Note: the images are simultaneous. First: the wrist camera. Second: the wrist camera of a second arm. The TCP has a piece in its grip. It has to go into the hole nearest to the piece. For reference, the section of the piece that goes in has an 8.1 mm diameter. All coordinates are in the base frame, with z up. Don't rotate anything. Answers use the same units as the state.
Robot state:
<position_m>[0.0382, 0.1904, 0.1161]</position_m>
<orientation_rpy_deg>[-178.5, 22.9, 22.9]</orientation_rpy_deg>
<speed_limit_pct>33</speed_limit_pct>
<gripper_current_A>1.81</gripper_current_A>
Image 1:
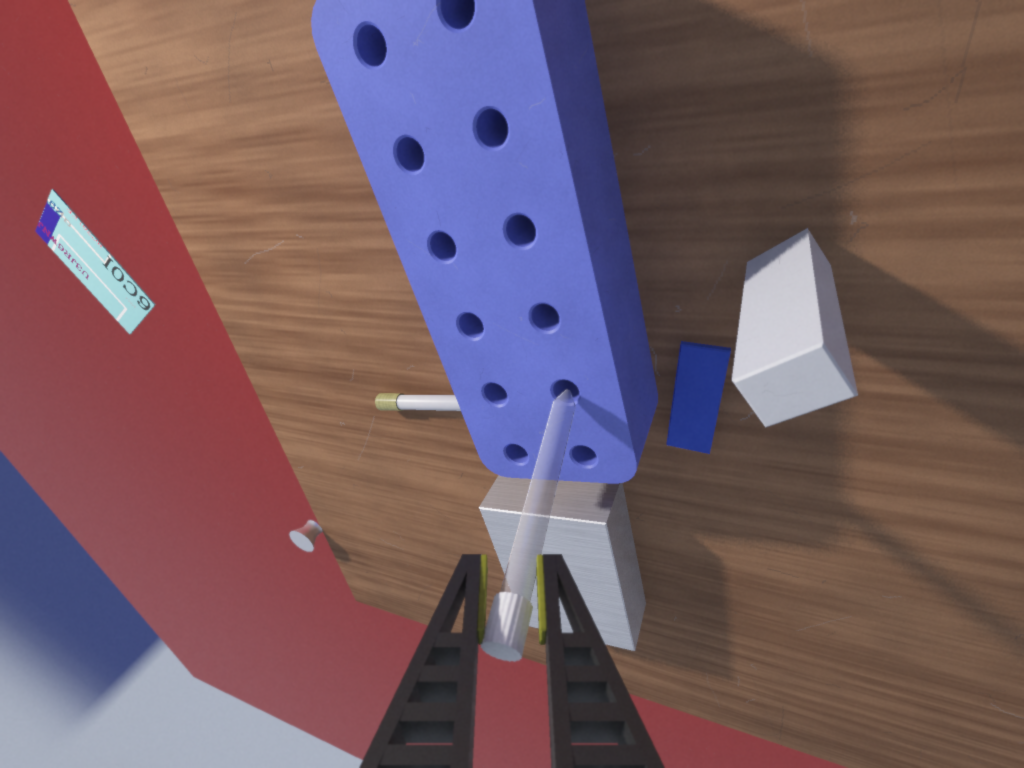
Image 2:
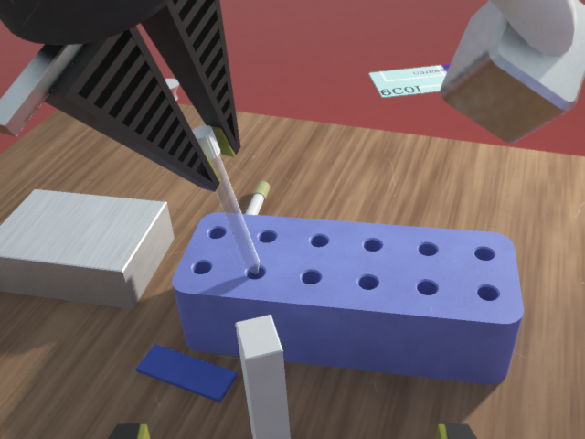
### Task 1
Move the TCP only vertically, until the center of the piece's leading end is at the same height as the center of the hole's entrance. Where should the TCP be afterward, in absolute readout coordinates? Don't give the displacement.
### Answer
[0.0382, 0.1904, 0.1158]

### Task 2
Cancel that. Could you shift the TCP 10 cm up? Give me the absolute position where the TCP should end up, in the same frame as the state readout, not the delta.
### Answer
[0.0382, 0.1904, 0.2161]
